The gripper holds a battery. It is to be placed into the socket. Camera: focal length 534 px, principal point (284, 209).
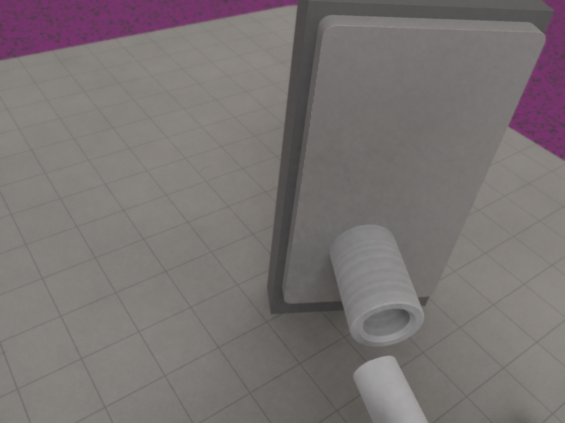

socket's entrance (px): (387, 326)
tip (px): (373, 366)
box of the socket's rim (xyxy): [364, 311, 411, 339]
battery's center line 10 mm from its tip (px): (393, 408)
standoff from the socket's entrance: 11.3 mm
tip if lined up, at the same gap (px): (400, 366)
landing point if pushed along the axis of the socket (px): (361, 325)
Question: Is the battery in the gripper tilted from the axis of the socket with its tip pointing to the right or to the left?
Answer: left
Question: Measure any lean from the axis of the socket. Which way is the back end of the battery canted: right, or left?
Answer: It's canted right.
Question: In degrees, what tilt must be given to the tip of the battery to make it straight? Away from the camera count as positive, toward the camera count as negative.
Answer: +8°
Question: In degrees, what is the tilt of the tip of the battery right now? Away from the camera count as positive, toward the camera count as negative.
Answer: -8°
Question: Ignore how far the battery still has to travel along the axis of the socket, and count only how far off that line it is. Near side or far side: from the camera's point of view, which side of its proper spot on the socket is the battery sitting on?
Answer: Near side
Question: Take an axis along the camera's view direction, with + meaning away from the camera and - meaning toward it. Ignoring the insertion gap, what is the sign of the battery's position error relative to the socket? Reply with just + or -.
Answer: -
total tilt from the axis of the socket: 13°
